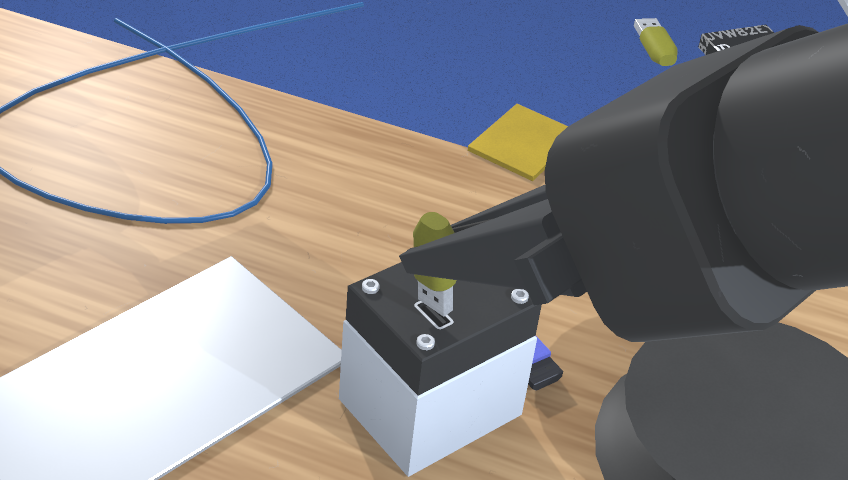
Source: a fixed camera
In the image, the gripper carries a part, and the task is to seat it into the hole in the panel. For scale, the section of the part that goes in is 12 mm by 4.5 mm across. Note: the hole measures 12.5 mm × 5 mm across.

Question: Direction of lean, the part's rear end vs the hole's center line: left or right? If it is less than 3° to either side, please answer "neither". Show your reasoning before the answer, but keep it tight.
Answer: Tip at (435, 304)
30 mm back along its center line: (434, 235)
If it were straight, that would be at (444, 236)
The difference has a component of 9.3 px left
At about 3.2 px/mm, that's 9.3 / 3.2 = 2.9 mm
Its rear end leans asin(2.9 / 30) = 6° that way, so its tip points right
Answer: left

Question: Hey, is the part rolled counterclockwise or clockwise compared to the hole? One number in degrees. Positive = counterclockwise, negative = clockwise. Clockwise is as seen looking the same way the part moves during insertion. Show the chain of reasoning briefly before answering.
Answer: Across its tip, its midline runs from (422, 296) to (448, 313)
Matched to the hole, that would run from (424, 294) to (446, 315)
So it's rolled about 8° counterclockwise
Answer: 8

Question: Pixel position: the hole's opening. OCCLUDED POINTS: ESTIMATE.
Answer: (433, 313)

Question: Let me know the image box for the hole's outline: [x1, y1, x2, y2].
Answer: [416, 299, 451, 327]

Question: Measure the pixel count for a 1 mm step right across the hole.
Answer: 3.0

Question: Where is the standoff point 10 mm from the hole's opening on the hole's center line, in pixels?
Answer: (436, 291)

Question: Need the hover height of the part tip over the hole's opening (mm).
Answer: 4.9 mm

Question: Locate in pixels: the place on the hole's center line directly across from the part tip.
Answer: (435, 302)

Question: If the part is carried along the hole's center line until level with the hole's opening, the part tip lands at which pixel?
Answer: (434, 315)

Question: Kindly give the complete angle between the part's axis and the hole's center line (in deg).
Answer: 6°
